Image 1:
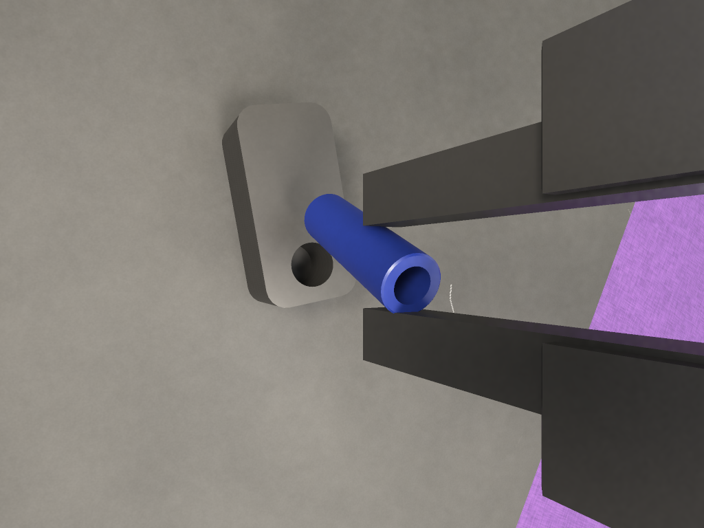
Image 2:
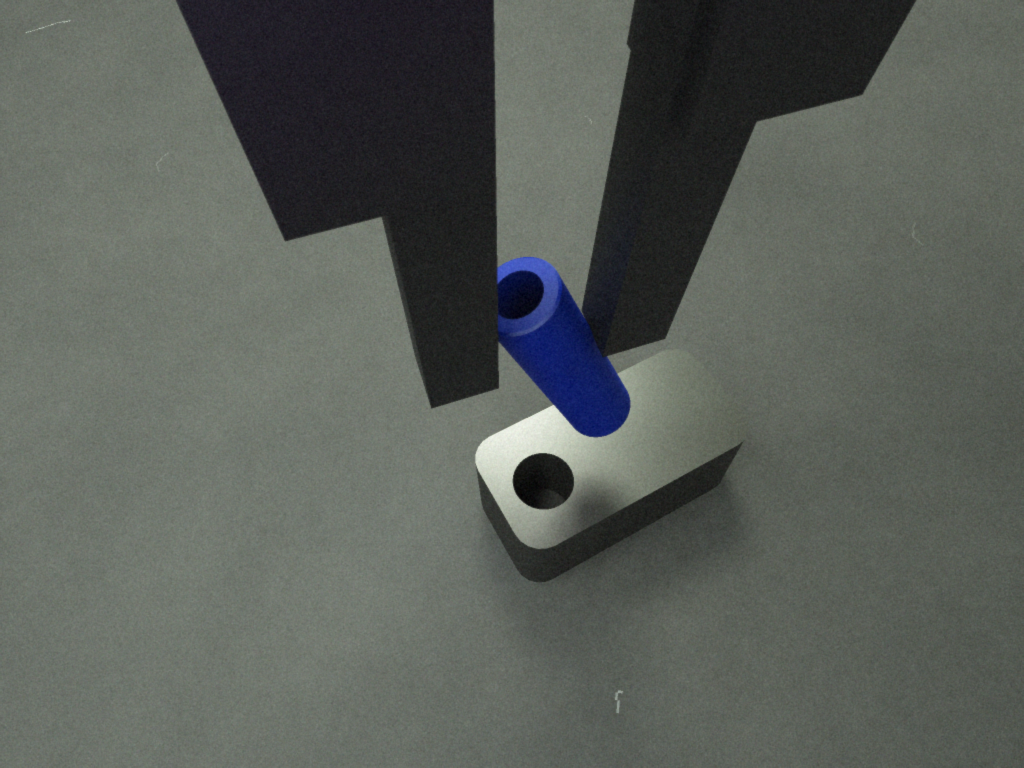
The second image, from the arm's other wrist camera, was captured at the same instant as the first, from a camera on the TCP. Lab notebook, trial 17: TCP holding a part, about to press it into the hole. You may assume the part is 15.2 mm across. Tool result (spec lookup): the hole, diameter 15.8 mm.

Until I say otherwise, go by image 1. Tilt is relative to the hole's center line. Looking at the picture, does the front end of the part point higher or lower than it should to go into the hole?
higher
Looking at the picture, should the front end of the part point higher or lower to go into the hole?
lower
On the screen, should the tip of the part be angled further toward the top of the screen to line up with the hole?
No
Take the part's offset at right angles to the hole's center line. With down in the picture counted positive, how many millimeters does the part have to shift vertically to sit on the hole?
14.8 mm
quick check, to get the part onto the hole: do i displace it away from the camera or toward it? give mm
away from the camera, 1.7 mm
